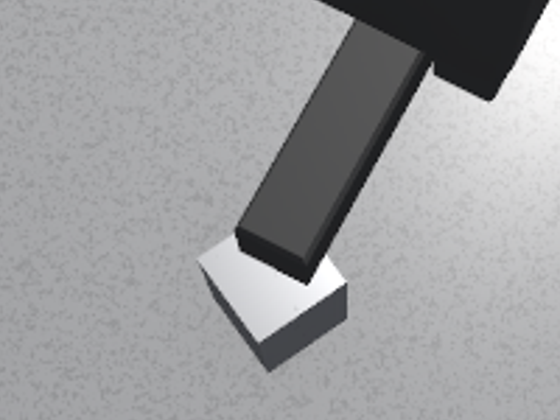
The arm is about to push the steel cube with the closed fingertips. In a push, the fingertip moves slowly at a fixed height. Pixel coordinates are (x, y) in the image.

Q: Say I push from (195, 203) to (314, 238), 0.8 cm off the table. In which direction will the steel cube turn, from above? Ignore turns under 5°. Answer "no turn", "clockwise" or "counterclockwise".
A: clockwise
